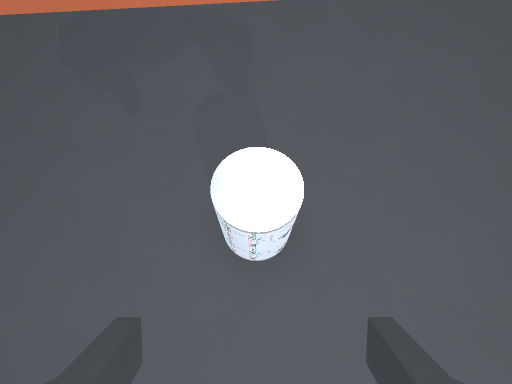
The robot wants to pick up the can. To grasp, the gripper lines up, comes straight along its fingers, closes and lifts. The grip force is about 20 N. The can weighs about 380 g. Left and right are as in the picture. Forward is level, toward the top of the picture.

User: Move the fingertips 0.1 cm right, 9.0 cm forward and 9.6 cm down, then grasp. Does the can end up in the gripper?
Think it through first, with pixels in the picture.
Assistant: Open fingertips: (201, 208) and (309, 208)
Their height above the table: 10.2 cm
Way in: clear.
The fingers overlap it by 1.5 cm from their tips.
Width at the pads: 7.1 cm
Once gripped, the pads press on it about 15° from head-on.
Weight: about 380 g
Center of mass: (256, 211)
The pads can hold that.
Answer: Yes

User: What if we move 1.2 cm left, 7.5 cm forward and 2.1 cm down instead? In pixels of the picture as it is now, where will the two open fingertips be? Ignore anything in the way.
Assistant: (154, 185) and (311, 185)

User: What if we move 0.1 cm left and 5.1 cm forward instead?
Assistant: (157, 213) and (348, 213)

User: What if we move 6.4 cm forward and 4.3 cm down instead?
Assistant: (183, 216) and (326, 216)
